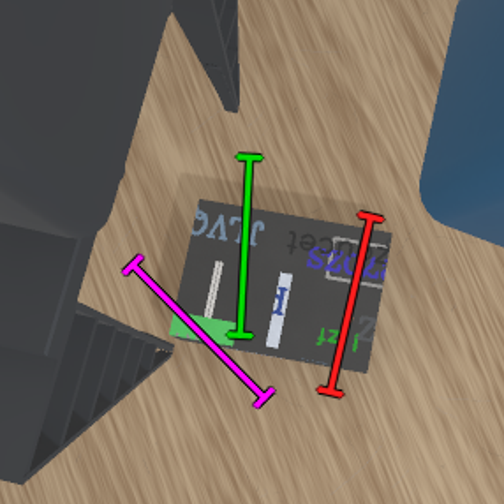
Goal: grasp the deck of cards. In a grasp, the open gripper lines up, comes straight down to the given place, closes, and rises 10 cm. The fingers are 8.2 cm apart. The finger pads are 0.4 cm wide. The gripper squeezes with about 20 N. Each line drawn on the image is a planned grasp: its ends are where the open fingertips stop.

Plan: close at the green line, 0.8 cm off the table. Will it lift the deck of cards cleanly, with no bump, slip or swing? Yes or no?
No
